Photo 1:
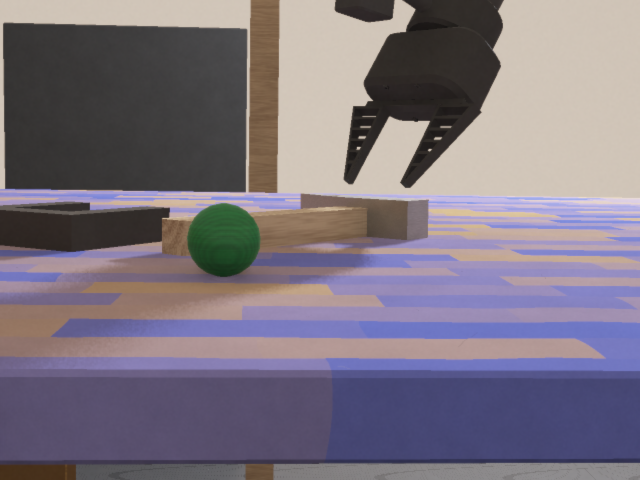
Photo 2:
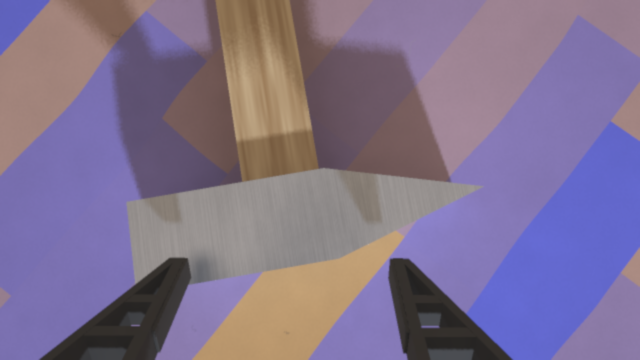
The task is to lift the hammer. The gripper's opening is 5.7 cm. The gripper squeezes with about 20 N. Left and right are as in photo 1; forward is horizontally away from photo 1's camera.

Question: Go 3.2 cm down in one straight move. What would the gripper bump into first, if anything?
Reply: The hammer
